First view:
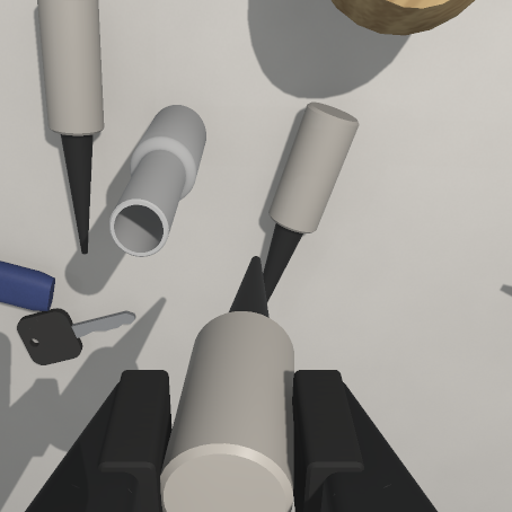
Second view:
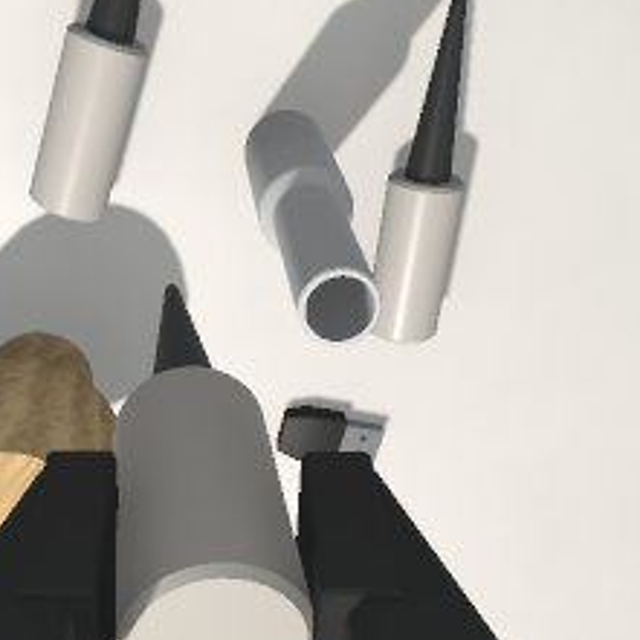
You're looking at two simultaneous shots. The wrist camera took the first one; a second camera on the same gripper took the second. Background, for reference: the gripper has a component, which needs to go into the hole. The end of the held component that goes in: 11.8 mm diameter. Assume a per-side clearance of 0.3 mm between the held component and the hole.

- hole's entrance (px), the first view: [138, 229]
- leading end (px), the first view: [256, 260]
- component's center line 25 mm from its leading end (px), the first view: [250, 305]
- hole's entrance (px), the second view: [339, 309]
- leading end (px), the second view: [171, 290]
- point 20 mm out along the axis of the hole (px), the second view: [357, 360]
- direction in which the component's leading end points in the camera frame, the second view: [-0.08, -0.56, 0.83]
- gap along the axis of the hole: 5 mm
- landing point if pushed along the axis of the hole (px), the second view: [171, 279]
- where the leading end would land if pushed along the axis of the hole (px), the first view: [256, 252]
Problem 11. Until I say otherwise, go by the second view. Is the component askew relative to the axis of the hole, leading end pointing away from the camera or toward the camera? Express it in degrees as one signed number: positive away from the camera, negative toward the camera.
-1
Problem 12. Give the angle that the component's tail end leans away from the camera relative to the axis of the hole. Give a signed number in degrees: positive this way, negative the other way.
1
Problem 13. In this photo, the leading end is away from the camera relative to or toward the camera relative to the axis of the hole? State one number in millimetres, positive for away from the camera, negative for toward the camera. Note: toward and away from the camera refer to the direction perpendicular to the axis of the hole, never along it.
-12
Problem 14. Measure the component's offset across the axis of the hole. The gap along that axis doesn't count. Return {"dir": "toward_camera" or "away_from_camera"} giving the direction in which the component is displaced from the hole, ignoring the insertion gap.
{"dir": "toward_camera"}
